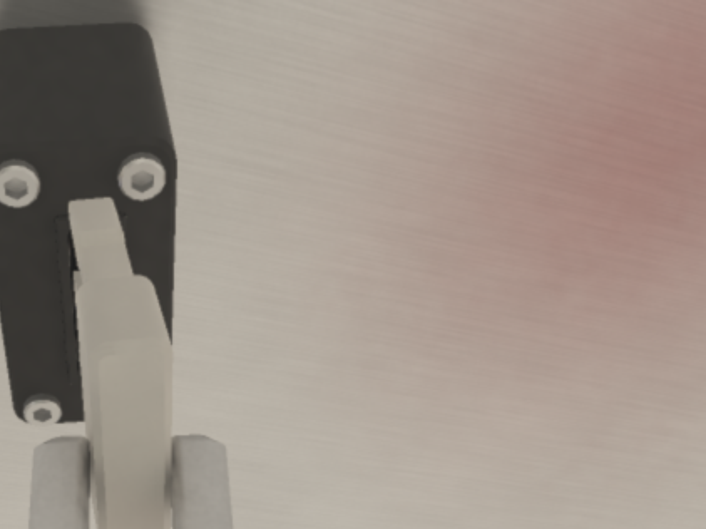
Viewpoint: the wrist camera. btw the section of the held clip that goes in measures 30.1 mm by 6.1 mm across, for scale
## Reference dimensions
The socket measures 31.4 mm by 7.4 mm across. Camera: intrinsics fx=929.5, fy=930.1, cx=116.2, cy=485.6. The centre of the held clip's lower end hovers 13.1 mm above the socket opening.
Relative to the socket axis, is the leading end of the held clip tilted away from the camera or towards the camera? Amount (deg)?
Away, 5°
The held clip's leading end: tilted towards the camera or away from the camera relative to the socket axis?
Away
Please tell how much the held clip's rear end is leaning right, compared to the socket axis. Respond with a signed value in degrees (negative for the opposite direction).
4
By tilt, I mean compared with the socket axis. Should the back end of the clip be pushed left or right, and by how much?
Left, 4°
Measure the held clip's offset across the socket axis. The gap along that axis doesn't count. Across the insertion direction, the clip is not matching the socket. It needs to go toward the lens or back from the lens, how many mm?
Back from the lens, 15 mm.
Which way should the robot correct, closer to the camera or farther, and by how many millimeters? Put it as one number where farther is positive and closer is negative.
+15 mm
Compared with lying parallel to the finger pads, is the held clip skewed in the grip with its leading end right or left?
Left
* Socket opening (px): (94,308)
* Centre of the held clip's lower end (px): (95,285)
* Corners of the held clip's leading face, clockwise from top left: (68,201), (112,197), (118,359), (79,363)
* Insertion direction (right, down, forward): [-0.07, -0.76, 0.65]
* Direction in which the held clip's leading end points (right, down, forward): [-0.13, -0.69, 0.72]
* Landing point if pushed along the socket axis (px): (90,233)
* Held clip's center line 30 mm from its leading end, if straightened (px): (107,433)
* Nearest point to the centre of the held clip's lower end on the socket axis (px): (99,360)
